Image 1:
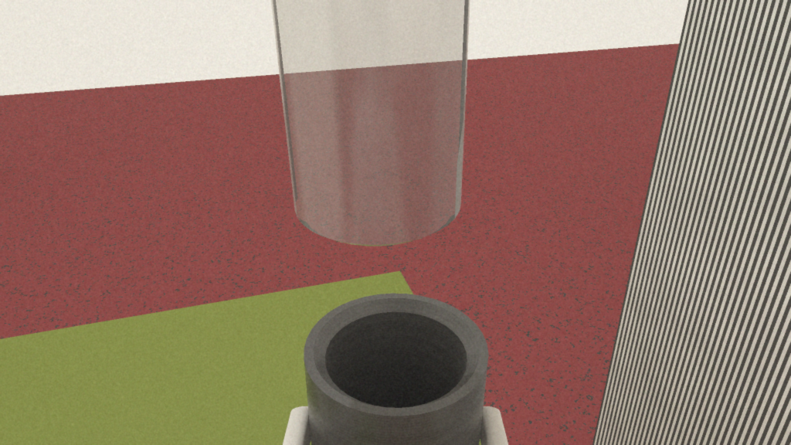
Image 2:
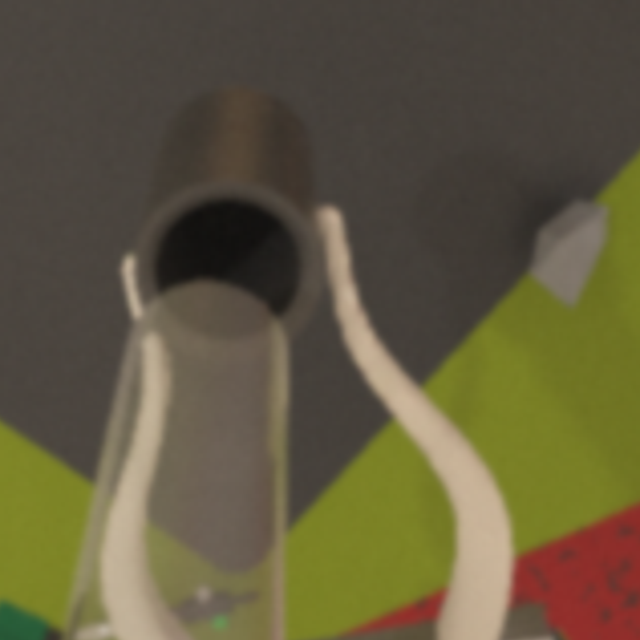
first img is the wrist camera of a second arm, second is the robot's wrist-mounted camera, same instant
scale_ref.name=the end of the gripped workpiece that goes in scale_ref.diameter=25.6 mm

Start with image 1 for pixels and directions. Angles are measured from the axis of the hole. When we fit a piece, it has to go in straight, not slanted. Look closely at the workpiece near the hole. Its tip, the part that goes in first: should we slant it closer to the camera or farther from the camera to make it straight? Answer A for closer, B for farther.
A
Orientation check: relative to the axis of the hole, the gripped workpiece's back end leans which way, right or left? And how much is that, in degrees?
1.3° left
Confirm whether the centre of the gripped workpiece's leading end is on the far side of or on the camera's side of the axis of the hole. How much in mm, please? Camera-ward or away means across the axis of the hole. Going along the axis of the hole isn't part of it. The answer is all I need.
2.0 mm to the camera's side
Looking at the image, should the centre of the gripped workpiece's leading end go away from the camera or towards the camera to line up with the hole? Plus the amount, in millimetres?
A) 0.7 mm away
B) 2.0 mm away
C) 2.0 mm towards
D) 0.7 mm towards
B
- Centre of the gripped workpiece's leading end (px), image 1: [378, 206]
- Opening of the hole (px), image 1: [396, 346]
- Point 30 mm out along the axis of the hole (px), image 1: [397, 198]
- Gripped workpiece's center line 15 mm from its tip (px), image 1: [375, 114]
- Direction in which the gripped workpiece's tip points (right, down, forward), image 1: [0.02, 0.87, 0.50]
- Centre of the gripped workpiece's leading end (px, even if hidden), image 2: [207, 354]
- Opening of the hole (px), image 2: [227, 275]
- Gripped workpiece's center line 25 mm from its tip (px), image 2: [198, 426]
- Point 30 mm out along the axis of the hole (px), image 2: [222, 340]
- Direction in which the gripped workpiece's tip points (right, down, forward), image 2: [0.11, -0.54, 0.83]
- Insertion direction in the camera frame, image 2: [0.10, -0.51, 0.85]
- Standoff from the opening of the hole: 29.5 mm
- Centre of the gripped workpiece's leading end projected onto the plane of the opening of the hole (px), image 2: [213, 289]
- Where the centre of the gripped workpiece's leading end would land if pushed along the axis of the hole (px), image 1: [379, 353]
